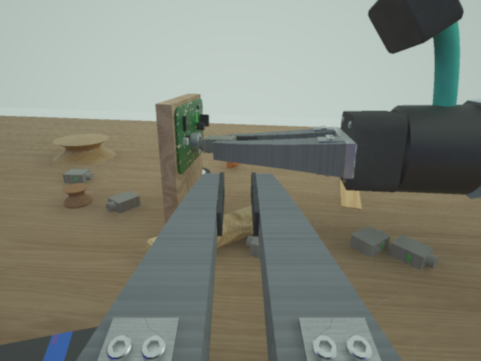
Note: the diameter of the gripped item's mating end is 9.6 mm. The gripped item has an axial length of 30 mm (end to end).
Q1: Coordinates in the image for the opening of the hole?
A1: (200, 143)
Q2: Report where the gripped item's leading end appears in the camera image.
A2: (200, 143)
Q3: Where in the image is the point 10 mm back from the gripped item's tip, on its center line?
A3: (211, 144)
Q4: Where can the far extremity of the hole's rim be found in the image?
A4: (201, 143)
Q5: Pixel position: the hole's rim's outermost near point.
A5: (198, 142)
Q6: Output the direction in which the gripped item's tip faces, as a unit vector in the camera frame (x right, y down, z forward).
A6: [-0.98, -0.04, 0.20]
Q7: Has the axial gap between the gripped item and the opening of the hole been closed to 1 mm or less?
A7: Yes
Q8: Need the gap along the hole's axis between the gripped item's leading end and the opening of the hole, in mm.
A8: 0
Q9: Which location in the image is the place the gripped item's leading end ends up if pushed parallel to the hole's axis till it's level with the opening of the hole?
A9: (199, 143)
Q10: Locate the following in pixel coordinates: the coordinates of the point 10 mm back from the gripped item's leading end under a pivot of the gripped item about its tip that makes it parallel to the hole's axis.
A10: (211, 144)
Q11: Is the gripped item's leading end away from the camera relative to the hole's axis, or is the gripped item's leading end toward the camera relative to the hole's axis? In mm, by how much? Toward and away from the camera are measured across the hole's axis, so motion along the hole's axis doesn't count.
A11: Hard to tell from this view: somewhere between 10 mm toward and 4 mm away. A closer look or another angle would help.
